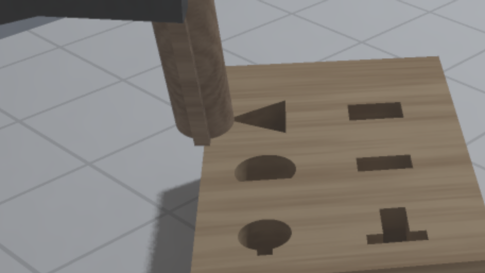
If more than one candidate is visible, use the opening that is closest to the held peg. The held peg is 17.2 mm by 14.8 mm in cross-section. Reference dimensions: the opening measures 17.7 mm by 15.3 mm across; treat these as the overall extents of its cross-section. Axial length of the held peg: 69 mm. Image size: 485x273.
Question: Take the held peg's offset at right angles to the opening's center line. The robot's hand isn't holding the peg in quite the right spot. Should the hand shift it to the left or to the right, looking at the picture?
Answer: It should shift it to the right.
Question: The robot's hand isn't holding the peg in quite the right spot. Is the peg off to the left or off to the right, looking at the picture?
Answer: It's off to the left.
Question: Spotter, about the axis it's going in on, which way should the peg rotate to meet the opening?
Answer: Counterclockwise
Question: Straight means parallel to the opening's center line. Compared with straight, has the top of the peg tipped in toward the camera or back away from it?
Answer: It has tipped 12 degrees in toward the camera.
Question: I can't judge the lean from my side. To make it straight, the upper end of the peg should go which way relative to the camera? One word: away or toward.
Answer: away
